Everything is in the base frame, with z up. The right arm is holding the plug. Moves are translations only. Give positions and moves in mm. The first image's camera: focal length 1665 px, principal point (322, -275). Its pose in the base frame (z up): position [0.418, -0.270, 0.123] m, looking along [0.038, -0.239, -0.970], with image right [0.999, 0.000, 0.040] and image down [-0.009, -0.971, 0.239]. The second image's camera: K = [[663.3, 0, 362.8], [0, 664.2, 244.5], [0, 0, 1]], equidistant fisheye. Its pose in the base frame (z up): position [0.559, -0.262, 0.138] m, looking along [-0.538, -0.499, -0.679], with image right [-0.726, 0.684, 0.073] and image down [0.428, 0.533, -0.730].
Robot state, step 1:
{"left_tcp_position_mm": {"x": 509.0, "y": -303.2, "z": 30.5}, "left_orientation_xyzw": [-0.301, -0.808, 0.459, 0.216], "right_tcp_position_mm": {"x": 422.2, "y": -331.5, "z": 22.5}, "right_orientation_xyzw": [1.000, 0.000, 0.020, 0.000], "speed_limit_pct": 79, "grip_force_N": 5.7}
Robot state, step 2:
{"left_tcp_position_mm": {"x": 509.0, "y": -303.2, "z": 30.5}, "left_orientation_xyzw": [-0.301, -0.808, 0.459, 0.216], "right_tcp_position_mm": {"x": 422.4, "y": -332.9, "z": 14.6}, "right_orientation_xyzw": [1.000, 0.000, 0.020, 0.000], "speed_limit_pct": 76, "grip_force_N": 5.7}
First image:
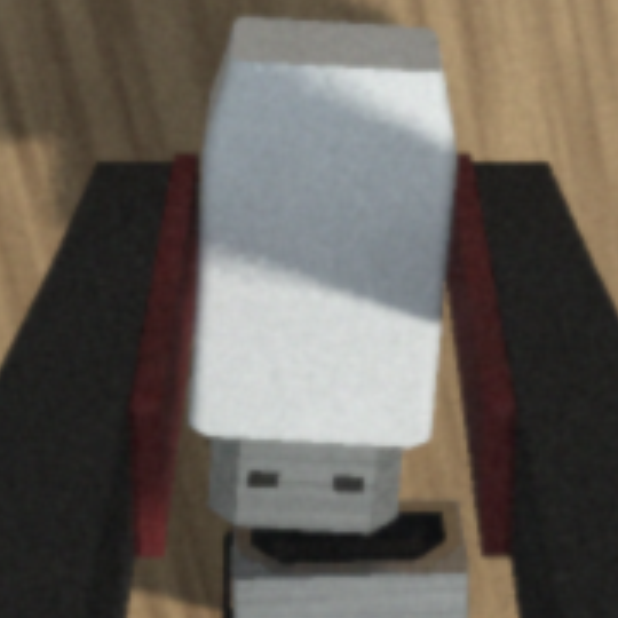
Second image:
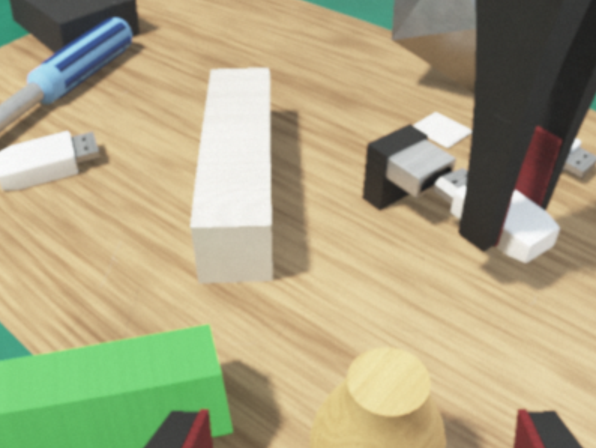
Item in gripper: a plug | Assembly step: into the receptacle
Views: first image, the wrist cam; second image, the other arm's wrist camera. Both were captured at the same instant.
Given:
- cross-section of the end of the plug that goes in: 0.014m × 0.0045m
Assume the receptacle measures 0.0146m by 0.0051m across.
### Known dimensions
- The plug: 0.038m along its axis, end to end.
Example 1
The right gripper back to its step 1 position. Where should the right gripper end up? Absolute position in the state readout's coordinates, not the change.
{"x": 422.2, "y": -331.5, "z": 22.5}
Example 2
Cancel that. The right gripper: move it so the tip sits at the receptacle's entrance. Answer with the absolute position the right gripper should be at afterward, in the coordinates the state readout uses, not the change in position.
{"x": 425.9, "y": -335.5, "z": 14.5}
